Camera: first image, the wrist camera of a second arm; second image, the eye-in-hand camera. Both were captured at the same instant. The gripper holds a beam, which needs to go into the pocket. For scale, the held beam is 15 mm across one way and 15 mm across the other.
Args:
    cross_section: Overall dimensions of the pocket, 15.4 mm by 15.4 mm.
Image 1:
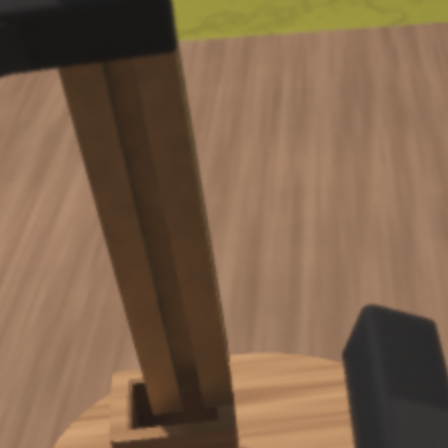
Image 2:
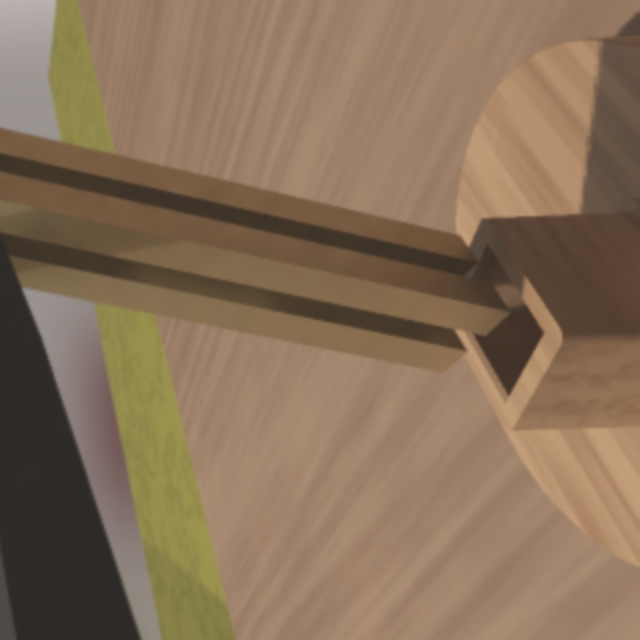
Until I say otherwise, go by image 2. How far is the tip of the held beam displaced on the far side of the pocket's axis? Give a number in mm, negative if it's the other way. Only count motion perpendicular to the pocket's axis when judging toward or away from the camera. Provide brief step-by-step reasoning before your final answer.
Image 2: tip at x=452, y=303, pocket at x=496, y=322
Image 1: tip at x=191, y=376, pocket at x=171, y=399
Let g be the gap along the axis, d the offset away from image 2's camera, and s the offset downward in image 2
s ≈ -3.1 mm
In image 2 it looks 5.3 mm out along the axis: 0.88 g + 0.47 d = 5.3
In image 1 it looks 4.2 mm across the axis (right is positive): 0.67 d - 0.74 s = 4.2
Solving: g = 4.5 mm, d = 2.8 mm
=> +2.8

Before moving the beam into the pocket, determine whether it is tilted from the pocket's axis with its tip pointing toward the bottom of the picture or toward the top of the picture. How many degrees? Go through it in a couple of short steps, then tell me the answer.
Tip at x=452, y=303
50 mm back along its center line: x=162, y=240
If it were straight, that would be at x=122, y=315
The difference has a component of 69.2 px toward the top of the picture
At about 6.79 px/mm, that's 69.2 / 6.79 = 10.2 mm
Its back end leans asin(10.2 / 50) = 12° that way, so its tip points toward the bottom of the picture
=> down, 12°

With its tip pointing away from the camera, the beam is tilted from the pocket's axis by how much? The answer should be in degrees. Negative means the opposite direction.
+18
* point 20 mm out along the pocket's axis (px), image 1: x=158, y=307
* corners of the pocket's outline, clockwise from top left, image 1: x=131, y=381, x=211, y=372, x=214, y=418, x=130, y=427
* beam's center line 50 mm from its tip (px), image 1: x=150, y=187
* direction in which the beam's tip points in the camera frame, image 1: [0.09, 0.53, 0.84]
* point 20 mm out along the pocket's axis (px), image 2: x=359, y=327
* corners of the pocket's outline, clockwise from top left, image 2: x=488, y=249, x=540, y=331, x=504, y=397, x=457, y=315
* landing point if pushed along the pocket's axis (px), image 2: x=482, y=302
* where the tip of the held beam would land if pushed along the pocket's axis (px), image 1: x=193, y=395

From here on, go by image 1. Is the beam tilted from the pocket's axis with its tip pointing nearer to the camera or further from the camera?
further

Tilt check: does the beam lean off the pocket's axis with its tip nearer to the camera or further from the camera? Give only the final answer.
further
